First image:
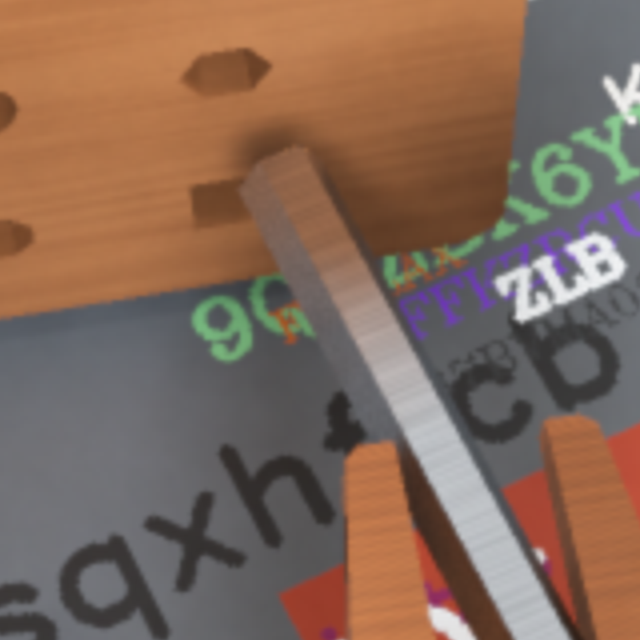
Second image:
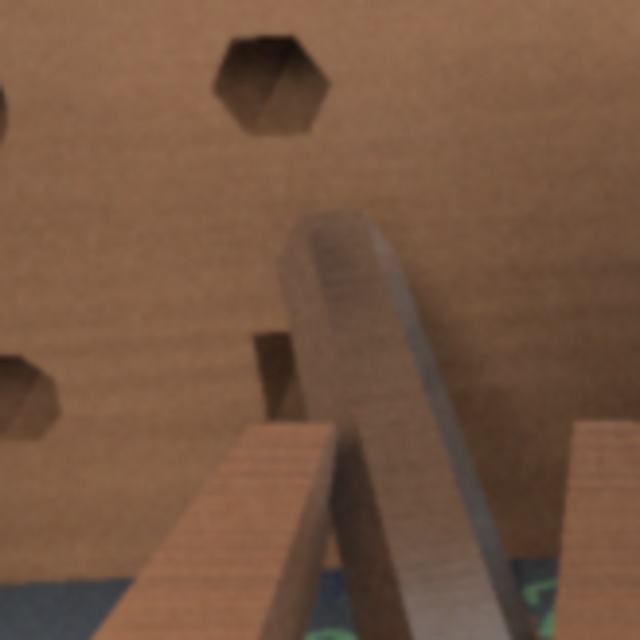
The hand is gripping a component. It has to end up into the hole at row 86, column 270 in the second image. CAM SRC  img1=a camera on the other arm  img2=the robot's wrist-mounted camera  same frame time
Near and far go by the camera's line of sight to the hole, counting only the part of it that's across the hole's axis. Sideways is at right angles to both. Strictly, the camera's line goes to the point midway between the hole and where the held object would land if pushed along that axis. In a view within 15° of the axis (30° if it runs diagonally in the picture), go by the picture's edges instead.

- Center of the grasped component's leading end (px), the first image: [278, 172]
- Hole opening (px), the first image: [225, 73]
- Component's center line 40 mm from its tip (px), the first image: [473, 535]
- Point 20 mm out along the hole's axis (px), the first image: [262, 272]
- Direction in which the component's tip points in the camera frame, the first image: [-0.42, -0.82, 0.39]
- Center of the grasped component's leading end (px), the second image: [335, 257]
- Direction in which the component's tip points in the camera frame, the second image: [-0.26, -0.41, 0.87]
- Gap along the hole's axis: 4.5 mm
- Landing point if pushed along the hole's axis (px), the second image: [344, 231]
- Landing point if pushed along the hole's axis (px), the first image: [270, 130]
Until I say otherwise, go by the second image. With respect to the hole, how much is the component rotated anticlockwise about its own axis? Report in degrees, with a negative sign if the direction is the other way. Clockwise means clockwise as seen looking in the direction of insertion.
-3
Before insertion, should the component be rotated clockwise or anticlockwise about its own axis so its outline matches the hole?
Anticlockwise
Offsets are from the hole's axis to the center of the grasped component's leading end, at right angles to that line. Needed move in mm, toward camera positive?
8.1 mm
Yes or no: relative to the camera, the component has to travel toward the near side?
Yes
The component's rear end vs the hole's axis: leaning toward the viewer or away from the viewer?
Toward
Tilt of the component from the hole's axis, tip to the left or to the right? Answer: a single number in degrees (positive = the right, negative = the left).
-13
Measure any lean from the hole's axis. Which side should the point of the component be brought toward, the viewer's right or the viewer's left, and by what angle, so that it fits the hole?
The viewer's right, 13°
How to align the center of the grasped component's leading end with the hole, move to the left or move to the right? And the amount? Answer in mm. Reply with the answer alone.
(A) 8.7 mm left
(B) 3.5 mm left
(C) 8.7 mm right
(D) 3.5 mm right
A
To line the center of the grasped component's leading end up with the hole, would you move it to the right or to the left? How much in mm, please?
Left, 8.7 mm
